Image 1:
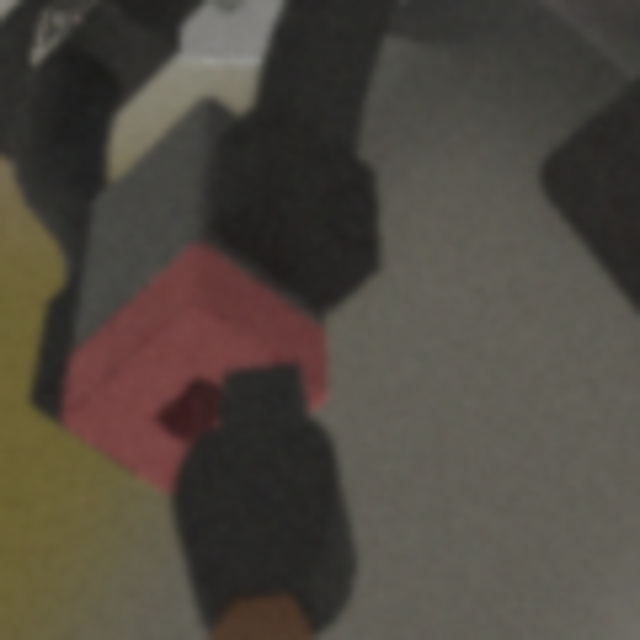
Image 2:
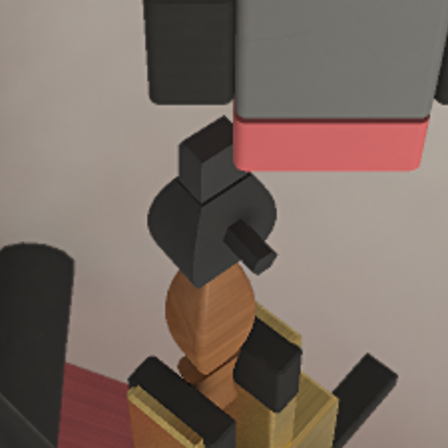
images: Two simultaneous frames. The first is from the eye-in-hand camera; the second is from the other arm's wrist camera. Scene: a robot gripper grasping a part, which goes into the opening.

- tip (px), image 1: [265, 382]
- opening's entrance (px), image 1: [194, 410]
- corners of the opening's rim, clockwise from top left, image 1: [148, 420], [200, 374], [239, 400], [187, 446]
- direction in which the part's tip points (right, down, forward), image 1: [0.00, -0.45, 0.89]
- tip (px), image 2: [213, 138]
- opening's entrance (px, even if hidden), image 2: [323, 108]
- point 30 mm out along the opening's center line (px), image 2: [309, 247]
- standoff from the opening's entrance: 8.0 mm
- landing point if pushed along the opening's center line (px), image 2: [213, 97]
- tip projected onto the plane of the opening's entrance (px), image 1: [266, 325]

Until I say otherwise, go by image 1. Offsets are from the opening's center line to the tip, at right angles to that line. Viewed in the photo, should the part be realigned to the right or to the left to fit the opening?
Left

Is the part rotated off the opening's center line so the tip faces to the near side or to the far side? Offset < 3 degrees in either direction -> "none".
none

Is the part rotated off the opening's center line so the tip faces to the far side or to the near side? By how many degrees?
far side, 1 degree

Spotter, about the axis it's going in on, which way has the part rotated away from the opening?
Clockwise

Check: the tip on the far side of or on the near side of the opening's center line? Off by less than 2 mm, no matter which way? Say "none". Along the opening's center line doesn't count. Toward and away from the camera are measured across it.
near side

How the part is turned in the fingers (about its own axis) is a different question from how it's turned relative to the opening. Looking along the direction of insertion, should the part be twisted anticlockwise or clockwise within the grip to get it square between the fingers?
clockwise

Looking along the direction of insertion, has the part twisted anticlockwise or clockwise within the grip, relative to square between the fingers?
anticlockwise

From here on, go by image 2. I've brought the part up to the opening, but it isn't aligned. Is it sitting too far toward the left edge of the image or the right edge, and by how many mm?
The left edge, 12.5 mm
